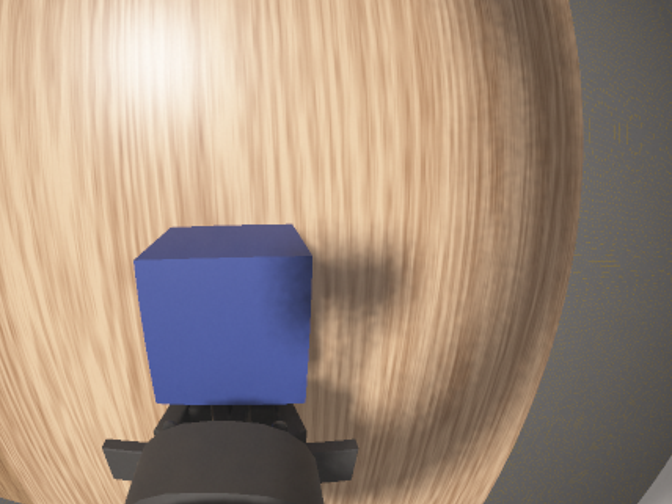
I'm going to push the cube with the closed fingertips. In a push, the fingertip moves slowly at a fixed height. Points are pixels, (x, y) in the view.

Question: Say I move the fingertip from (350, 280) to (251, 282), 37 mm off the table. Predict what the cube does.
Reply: It slides, and turns counterclockwise by about 20° (seen from above).
